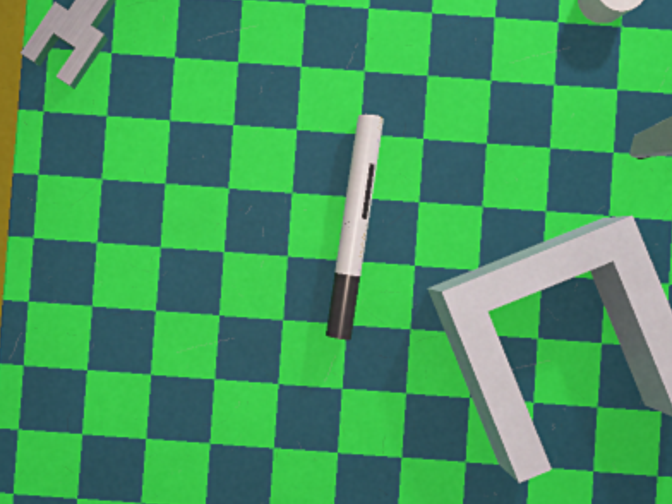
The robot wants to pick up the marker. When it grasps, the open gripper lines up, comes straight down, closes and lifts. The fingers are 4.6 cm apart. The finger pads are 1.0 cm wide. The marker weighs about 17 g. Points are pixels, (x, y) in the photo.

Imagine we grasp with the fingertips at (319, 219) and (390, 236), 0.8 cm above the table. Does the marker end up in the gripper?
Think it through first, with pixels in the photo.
Way in: clear.
The fingers overlap it by 0.8 cm from their tips.
Width at the pads: 1.6 cm
Once gripped, the pads press on it head-on.
Weight: about 17 g
Center of mass: (354, 227), 0.0 cm horizontally from the middle of where it's gripped
The pads can hold that.
Answer: Yes
